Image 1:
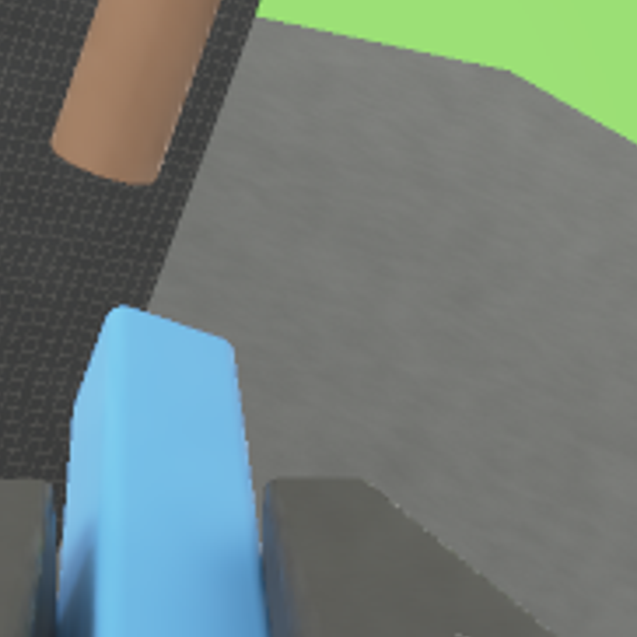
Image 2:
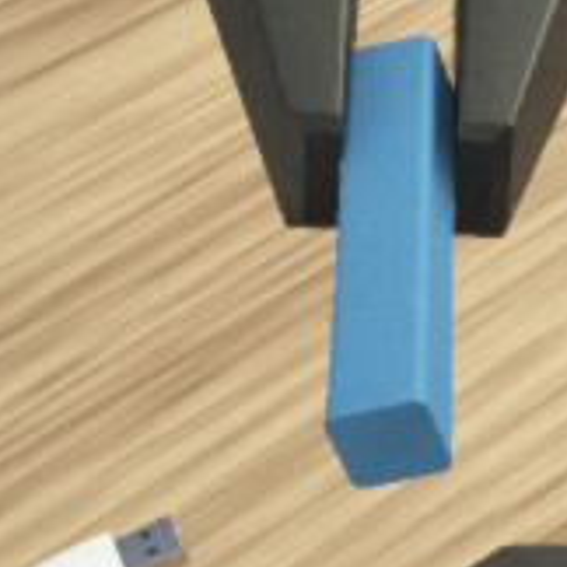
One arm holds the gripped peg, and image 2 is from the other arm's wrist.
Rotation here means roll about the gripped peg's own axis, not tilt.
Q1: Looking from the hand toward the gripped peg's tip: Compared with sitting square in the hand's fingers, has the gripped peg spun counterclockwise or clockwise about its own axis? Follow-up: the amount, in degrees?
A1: Clockwise, 20 degrees
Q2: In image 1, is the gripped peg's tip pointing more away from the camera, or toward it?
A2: Away
